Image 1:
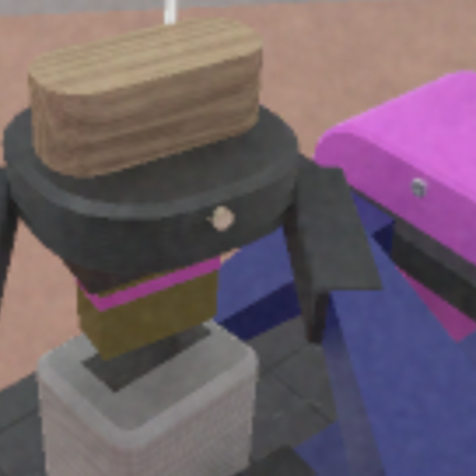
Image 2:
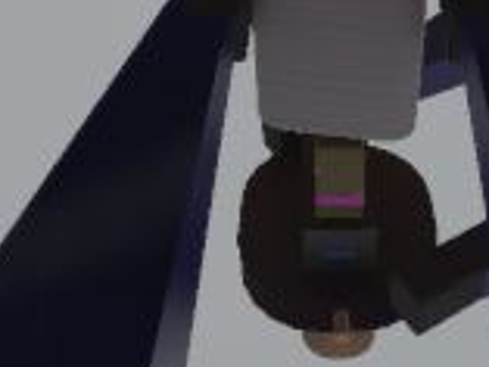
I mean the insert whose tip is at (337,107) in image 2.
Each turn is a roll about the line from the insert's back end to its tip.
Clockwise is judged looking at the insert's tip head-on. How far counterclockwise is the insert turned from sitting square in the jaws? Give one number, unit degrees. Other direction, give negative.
-30
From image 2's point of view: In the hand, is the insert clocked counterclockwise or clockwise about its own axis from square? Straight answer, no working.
Clockwise
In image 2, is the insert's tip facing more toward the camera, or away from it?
Toward
